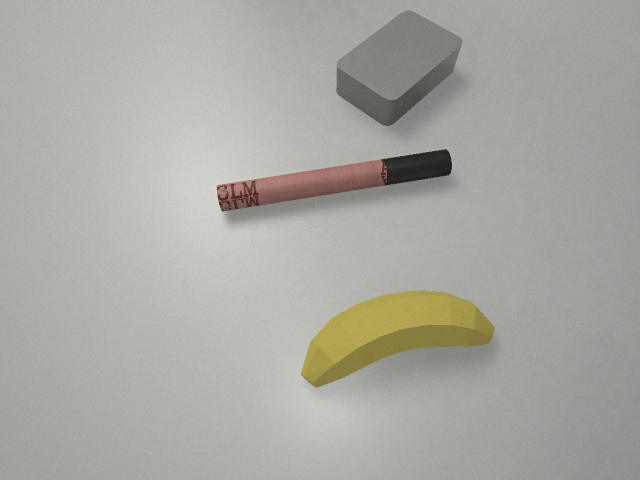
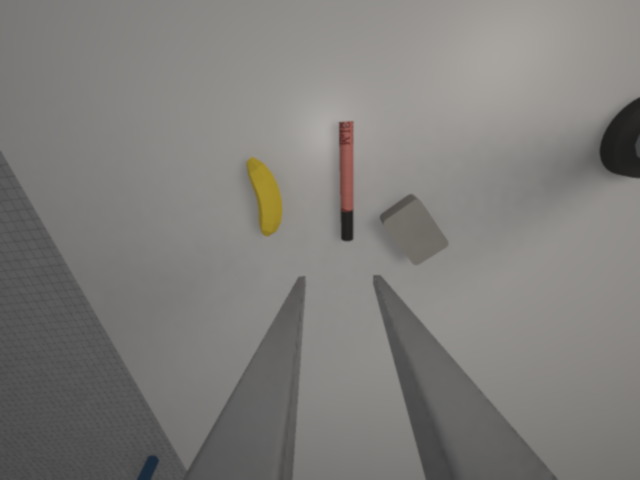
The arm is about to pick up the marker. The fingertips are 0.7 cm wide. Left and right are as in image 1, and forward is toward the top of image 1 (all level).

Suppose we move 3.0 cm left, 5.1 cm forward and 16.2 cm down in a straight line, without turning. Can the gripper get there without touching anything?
Yes.
